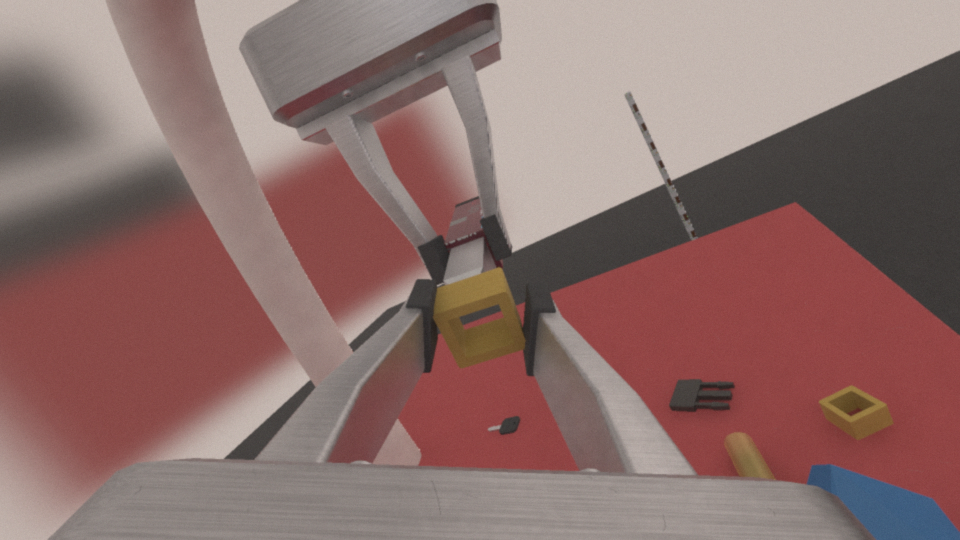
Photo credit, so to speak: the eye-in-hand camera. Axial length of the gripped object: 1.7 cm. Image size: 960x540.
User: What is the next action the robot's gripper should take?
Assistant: Swing the gripped object's rear end 5° left and 7° closer to the camera, pivoting on its leading end. Turn it 2° counterclockwise, as seen from its rear end. Shift the gripped object 3.6 mm left and 0.9 mm farther from the camera. Then slide it straight on.
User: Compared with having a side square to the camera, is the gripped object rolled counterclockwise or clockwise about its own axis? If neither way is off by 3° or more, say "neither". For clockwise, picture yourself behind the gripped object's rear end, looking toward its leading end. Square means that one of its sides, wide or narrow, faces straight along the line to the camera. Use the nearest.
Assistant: Counterclockwise
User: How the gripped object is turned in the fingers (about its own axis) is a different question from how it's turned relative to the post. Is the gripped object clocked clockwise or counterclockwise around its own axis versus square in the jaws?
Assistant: Counterclockwise
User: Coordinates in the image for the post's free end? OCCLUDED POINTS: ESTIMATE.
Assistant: (470, 293)
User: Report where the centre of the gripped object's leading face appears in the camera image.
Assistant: (478, 305)
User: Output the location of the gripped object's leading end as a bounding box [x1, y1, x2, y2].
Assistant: [433, 266, 521, 340]
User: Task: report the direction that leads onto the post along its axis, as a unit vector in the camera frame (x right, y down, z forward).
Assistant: [0.02, -0.39, 0.92]
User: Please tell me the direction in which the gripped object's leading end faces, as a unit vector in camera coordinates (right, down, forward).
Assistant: [-0.06, -0.50, 0.86]
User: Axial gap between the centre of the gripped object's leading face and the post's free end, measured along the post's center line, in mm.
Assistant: 11.2 mm
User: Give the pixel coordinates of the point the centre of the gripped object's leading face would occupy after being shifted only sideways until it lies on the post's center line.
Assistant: (469, 306)
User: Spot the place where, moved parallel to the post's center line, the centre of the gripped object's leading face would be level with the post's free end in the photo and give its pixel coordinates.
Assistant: (479, 292)
